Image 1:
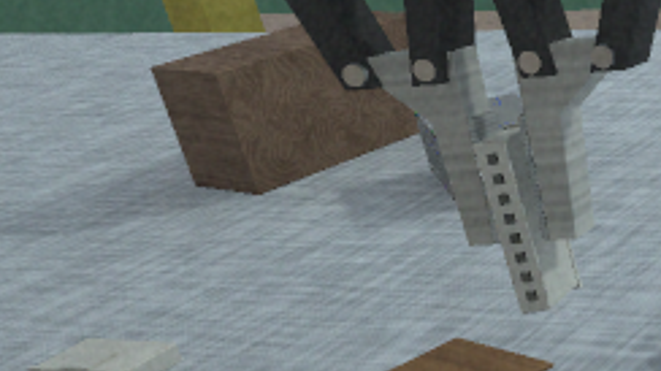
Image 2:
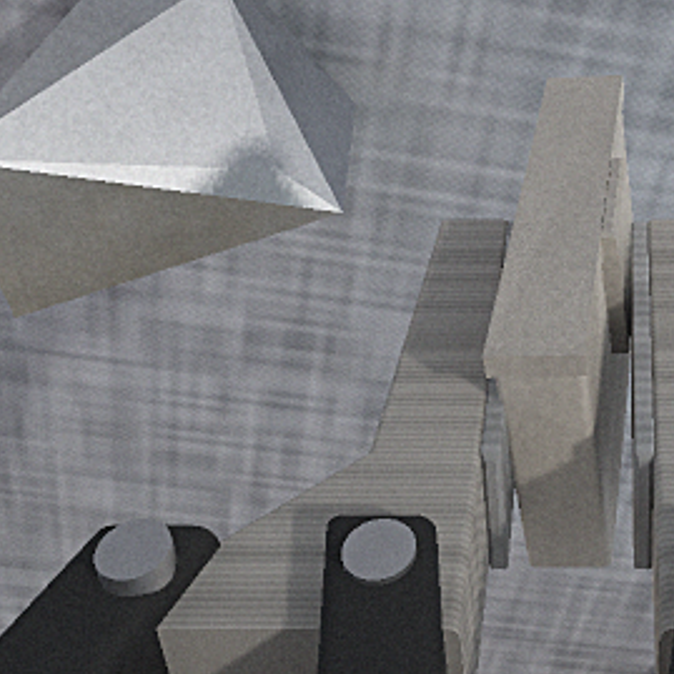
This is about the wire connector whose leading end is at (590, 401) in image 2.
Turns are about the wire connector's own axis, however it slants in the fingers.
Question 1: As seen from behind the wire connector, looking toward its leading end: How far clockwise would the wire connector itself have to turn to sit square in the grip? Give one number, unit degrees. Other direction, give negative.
-4
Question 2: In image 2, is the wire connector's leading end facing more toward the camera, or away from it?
Away
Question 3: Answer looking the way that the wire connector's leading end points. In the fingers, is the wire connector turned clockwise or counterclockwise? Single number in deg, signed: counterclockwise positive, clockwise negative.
-4
